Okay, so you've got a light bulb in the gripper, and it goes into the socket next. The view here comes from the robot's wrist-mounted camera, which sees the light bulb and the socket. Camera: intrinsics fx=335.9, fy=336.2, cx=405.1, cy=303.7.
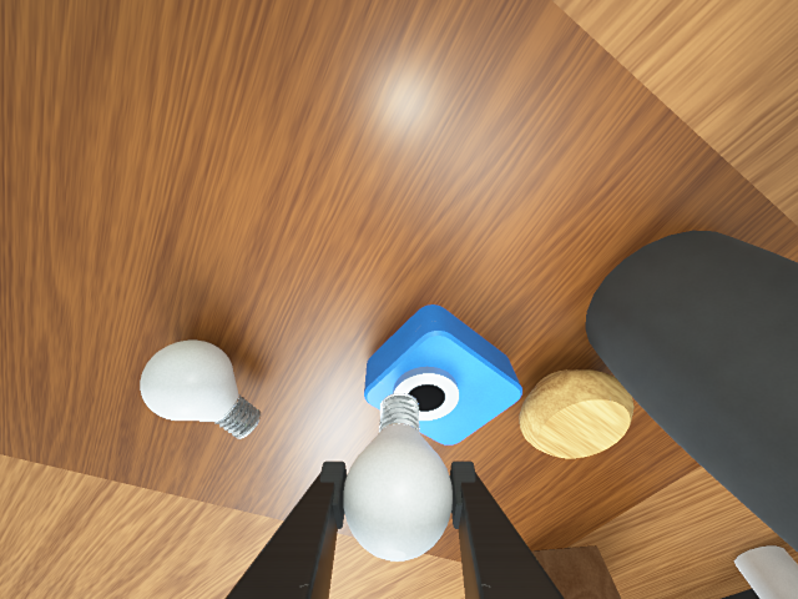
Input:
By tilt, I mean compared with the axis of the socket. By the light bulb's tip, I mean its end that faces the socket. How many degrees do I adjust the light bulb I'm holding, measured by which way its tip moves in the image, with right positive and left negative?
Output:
-2.2°
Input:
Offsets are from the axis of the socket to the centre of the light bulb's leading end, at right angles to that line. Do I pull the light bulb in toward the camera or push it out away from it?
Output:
Push it out away from the camera, 6 mm.
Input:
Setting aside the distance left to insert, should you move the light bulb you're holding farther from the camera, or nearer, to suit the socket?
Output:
Farther
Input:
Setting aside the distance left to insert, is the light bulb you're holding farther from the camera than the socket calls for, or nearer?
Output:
Nearer
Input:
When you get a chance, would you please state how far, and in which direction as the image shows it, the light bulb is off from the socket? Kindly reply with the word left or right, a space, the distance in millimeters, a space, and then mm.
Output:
left 12 mm
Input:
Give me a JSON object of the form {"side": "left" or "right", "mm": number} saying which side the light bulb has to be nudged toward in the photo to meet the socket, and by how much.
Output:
{"side": "right", "mm": 12}
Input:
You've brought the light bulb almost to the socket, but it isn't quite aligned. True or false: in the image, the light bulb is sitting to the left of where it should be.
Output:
True
